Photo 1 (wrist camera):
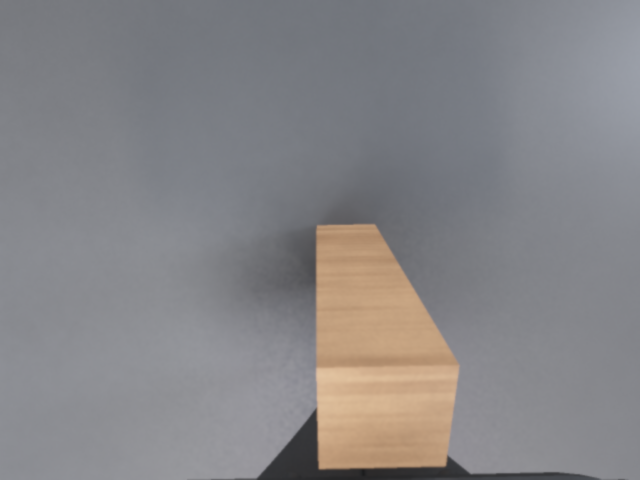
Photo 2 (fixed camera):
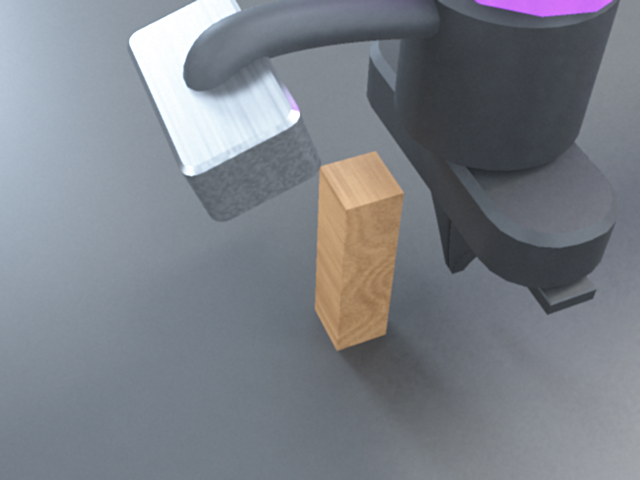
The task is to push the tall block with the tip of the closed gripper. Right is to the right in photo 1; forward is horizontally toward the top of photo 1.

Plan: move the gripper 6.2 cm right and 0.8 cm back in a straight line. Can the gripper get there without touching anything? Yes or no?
Yes
